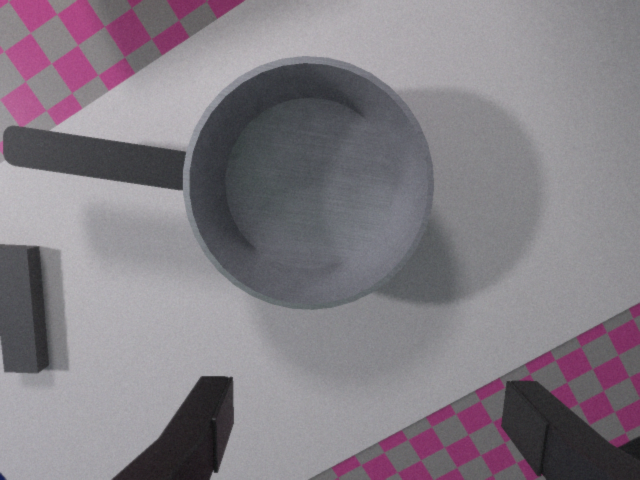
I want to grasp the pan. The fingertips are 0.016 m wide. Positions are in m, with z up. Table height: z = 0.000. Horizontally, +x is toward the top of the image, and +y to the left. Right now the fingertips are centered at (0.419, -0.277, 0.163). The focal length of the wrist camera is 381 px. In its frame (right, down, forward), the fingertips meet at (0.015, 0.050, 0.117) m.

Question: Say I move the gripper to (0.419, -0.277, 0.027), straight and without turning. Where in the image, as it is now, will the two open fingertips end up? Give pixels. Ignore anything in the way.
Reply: (277, 277) and (403, 279)

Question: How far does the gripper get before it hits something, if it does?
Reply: About 0.109 m

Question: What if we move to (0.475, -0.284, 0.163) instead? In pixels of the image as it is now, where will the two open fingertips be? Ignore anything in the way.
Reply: (252, 219) and (546, 226)
